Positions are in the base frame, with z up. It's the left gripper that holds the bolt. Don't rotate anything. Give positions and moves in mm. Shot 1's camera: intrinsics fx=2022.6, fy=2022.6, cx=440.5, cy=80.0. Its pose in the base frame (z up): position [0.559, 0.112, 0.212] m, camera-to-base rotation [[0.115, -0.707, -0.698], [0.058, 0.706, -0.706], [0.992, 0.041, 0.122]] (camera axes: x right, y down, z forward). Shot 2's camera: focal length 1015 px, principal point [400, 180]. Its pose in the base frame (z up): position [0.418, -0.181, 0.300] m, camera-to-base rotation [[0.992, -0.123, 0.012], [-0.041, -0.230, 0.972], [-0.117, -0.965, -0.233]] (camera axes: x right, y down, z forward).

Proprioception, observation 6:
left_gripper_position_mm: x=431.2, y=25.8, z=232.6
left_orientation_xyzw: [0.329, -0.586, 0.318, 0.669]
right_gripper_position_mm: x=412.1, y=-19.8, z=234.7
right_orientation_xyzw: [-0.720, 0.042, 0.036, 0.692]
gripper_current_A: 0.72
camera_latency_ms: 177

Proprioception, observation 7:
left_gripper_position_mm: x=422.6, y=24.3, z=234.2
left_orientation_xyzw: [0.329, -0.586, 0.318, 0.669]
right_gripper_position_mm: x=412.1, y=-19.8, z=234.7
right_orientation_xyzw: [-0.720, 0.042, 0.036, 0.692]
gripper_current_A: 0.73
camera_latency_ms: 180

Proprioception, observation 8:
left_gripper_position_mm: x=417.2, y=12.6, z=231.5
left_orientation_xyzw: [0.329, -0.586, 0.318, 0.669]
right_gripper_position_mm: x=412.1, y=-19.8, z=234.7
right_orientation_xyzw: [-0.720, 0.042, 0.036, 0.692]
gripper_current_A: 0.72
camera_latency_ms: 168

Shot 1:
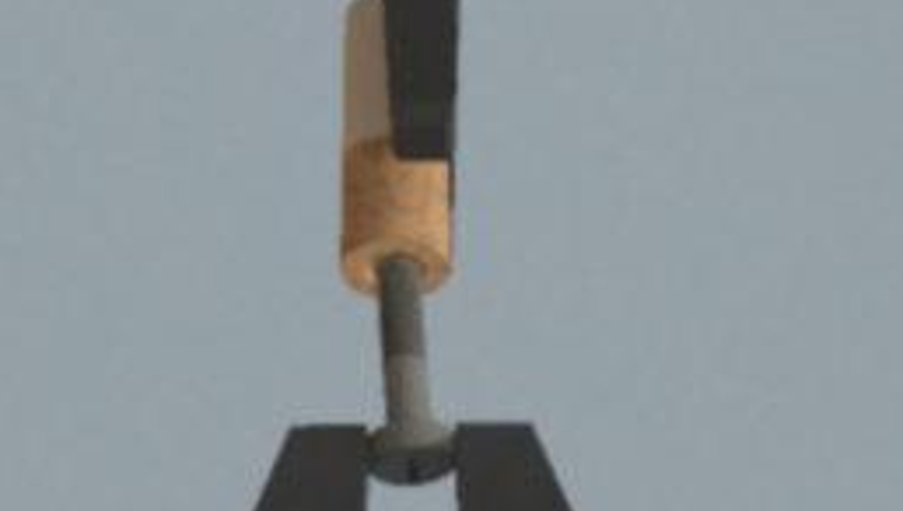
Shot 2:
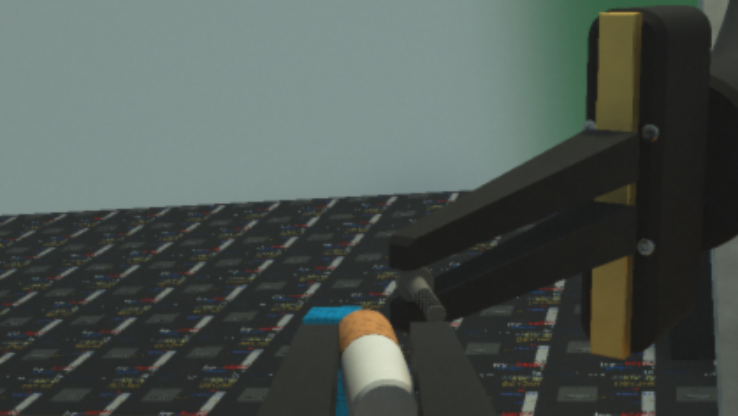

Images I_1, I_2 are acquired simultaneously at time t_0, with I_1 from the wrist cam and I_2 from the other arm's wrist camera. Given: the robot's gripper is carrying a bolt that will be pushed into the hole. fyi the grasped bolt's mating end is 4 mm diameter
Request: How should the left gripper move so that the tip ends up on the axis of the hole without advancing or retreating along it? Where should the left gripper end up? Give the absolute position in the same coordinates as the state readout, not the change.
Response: x=402.7, y=11.2, z=232.9
